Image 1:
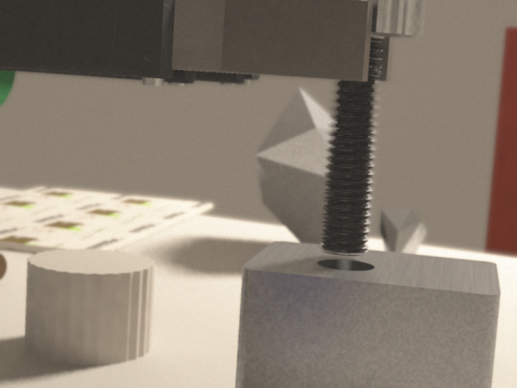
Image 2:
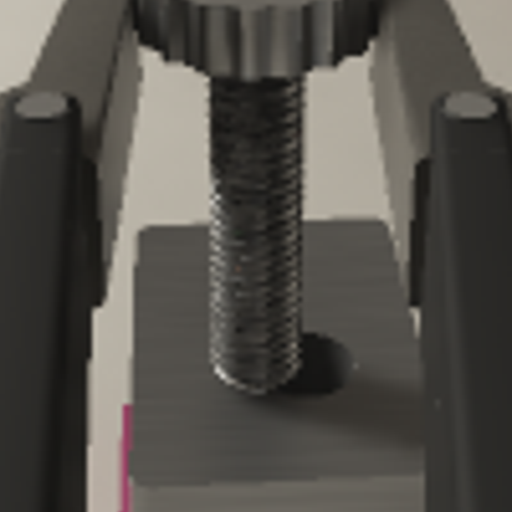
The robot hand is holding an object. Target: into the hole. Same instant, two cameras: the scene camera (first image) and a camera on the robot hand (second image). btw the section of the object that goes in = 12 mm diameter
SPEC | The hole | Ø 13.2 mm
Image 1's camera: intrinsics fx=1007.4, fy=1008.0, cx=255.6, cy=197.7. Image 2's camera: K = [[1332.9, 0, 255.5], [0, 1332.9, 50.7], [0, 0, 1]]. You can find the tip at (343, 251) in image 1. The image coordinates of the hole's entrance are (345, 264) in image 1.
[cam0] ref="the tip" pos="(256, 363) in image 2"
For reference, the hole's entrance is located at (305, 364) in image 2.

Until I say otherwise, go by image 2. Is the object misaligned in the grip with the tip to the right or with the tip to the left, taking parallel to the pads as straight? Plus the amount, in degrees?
0 degrees
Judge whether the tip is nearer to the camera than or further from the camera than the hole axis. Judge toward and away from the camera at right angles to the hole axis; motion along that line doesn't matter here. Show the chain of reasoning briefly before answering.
Image 2: tip at (256, 363), hole at (305, 364)
Image 1: tip at (343, 251), hole at (345, 264)
Let g be the gap along the axis, d the offset away from image 2's camera, and s the offset to the right in image 2
s ≈ -6.6 mm
In image 2 it looks -0.1 mm out along the axis: 0.76 g + 0.65 d + 0.02 s = -0.1
In image 1 it looks -0.8 mm across the axis (right is positive): 0.98 d - 0.19 s = -0.8
Solving: g = 1.8 mm, d = -2.1 mm
Answer: Nearer
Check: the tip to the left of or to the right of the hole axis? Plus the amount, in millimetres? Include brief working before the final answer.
Tip at (256, 363), hole at (305, 364)
Gap along the axis ≈ 1.8 mm
Pushed straight in, it lands at (256, 374)
Its miss has a component of 48.8 px to the left
Scale that way ≈ 7.42 px/mm
Offset = 48.8 / 7.42 = 6.6 mm
Answer: Left, 6.6 mm
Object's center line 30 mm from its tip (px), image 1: (353, 123)
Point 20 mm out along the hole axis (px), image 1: (352, 178)
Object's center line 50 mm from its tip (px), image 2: (256, 26)
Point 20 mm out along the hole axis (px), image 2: (308, 242)
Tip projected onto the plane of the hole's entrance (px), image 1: (342, 259)
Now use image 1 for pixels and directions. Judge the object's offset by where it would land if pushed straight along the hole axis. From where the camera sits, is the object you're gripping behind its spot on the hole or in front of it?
Behind
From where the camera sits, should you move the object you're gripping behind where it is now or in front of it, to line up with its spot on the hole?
In front
